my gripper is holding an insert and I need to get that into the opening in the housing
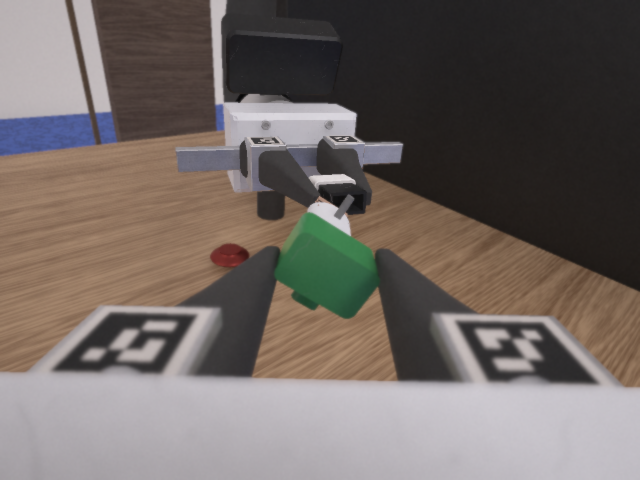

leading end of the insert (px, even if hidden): (328, 209)
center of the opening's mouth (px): (348, 203)
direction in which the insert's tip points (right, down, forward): [0.01, -0.36, 0.93]
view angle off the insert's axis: 16 deg
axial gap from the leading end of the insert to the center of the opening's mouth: 2.9 mm
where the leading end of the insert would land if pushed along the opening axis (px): (326, 207)
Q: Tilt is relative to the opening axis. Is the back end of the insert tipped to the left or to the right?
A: left
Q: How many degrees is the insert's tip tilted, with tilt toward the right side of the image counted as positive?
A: 20°
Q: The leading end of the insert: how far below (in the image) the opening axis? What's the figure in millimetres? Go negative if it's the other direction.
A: 0.4
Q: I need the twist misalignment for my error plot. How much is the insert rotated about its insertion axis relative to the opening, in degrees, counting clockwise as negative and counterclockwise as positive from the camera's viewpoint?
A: -32°
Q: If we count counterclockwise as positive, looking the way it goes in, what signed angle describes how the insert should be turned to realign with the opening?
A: 32°
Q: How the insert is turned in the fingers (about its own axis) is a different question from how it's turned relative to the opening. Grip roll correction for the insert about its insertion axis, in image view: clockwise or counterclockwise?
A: counterclockwise
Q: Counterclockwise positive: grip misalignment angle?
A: -32°
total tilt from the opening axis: 20 deg
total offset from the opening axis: 9.0 mm
